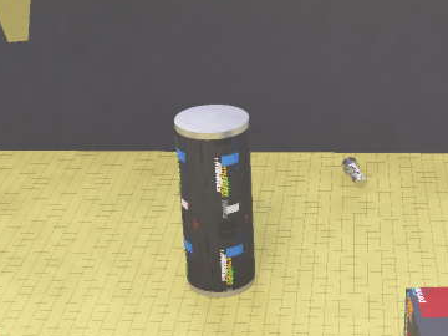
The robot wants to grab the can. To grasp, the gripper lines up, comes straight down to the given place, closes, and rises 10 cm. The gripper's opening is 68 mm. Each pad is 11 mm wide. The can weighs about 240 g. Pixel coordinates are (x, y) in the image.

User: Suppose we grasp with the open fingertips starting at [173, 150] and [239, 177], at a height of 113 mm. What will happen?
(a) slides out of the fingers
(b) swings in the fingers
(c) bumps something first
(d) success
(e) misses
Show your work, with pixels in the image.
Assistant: Way in: a finger hits the can at [174, 122].
Answer: c
